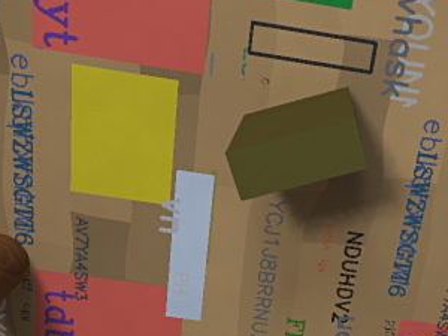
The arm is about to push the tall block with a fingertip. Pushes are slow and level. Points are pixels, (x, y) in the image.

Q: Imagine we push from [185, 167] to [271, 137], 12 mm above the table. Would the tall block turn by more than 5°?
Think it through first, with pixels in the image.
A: In the image, it goes mostly right.
The center of mass is at [299, 138]. Projected to the push's height, it's at [300, 127].
The push's line passes through the center of mass.
Pushing right, through the center of mass, slides it with almost no turn.
Answer: No.
